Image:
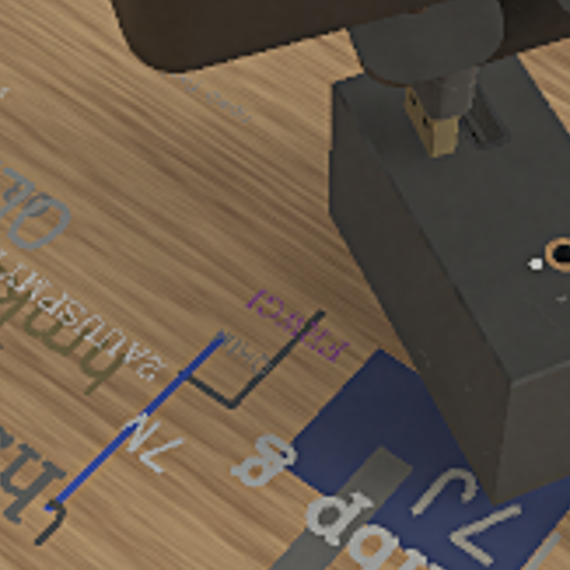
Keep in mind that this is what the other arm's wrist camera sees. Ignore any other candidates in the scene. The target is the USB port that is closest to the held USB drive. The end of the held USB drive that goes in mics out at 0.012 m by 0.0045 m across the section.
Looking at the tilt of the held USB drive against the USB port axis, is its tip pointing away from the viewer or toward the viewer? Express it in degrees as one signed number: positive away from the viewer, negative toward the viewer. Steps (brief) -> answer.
If it were straight, the held USB drive would be seen about 40° from end-on
It's seen about 39° from end-on
Its top leans 40 - 39 = 1° toward the viewer, so its tip points away from the viewer
Final answer: 1
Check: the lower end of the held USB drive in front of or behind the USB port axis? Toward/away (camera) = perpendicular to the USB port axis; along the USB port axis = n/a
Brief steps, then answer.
Tip at (429, 129), USB port at (476, 116)
Gap along the axis ≈ 1.9 mm
Pushed straight in, it lands at (428, 136)
Its miss has a component of 24.2 px toward the viewer
Scale that way ≈ 4.44 px/mm
Offset = 24.2 / 4.44 = 5.5 mm
Final answer: in front
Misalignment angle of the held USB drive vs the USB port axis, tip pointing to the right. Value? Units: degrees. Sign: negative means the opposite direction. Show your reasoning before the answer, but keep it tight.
Tip at (429, 129)
10 mm back along its center line: (433, 91)
If it were straight, that would be at (432, 90)
The difference has a component of 1.7 px to the right
At about 6.02 px/mm, that's 1.7 / 6.02 = 0.3 mm
Its top leans asin(0.3 / 10) = 2° that way, so its tip points to the left
Final answer: -2
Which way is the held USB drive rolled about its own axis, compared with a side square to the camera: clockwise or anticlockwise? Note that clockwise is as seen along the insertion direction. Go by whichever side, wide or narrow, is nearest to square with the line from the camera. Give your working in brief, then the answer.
Across its tip, its midline runs from (417, 132) to (441, 125)
Square to the camera, that would run from (416, 127) to (442, 130)
So it's rolled about 28° anticlockwise
Final answer: anticlockwise
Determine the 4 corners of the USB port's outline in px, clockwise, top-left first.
(447, 95), (473, 86), (505, 137), (479, 146)
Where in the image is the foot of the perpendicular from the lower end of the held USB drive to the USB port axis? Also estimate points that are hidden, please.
(477, 109)
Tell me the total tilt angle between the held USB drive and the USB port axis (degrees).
2
